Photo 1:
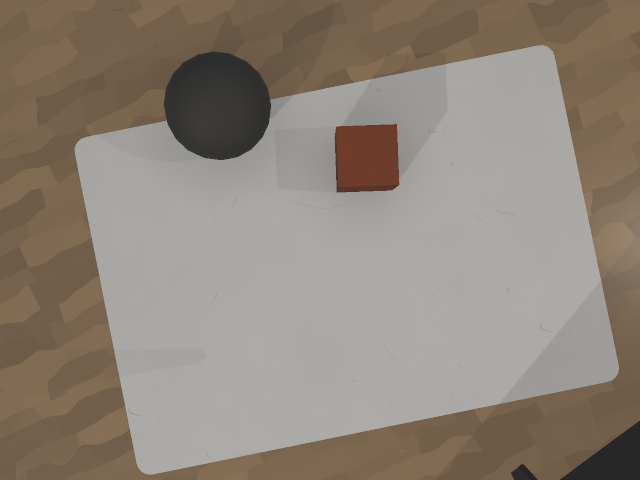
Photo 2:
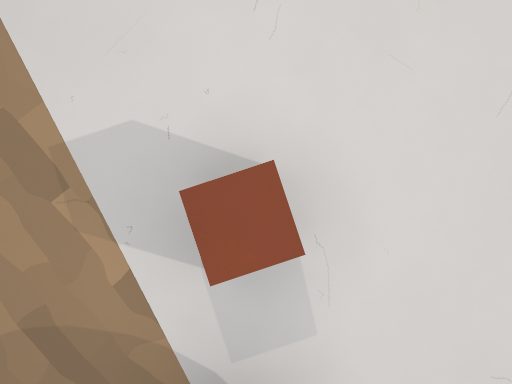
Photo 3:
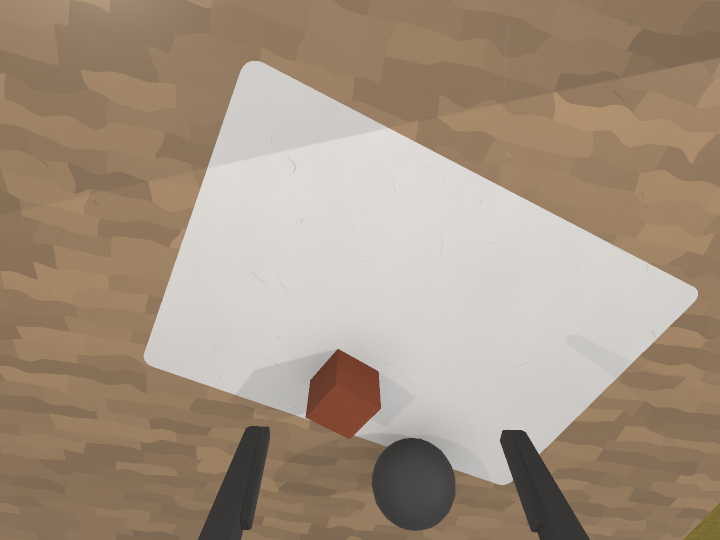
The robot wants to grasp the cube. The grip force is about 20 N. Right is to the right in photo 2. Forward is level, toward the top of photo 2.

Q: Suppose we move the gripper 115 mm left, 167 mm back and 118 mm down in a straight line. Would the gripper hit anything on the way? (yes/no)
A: yes
